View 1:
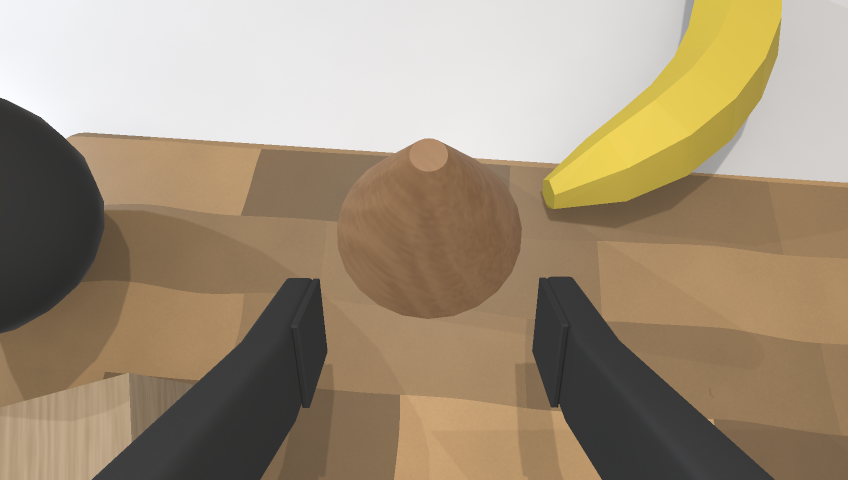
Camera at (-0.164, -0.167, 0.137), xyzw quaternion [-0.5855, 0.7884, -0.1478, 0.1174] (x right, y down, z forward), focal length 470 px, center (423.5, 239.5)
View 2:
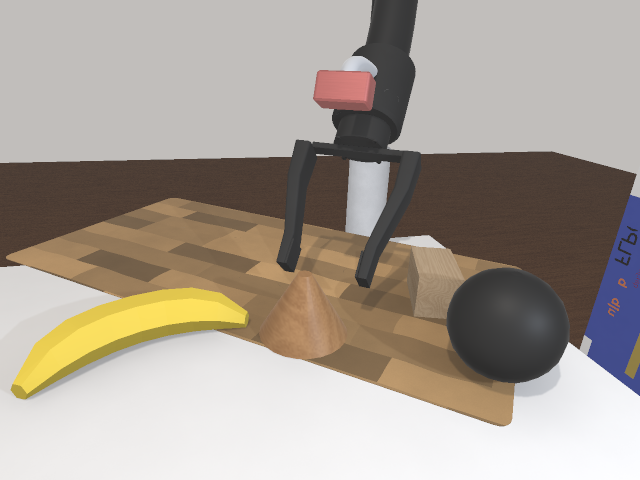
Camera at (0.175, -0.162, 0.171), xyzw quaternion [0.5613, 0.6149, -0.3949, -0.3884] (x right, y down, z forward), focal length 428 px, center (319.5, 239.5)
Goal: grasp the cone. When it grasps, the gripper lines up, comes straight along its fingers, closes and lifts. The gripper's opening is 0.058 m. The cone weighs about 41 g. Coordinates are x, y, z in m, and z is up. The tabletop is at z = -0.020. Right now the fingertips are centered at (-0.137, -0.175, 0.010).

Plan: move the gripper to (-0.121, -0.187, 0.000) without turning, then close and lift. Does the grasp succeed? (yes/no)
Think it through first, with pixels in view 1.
Open fingertips: (356, 263) and (545, 262)
Their height above the table: 0.020 m
Way in: clear.
The fingers overlap it by 0.004 m from their tips.
They only catch its edge, so the first finger pushes it aside.
Answer: no

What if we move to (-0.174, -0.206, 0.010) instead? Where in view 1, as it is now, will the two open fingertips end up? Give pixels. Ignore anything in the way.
(471, 419) and (701, 419)

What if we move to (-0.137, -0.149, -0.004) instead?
(245, 351) and (440, 351)

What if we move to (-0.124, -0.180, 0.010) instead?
(329, 268) and (532, 267)
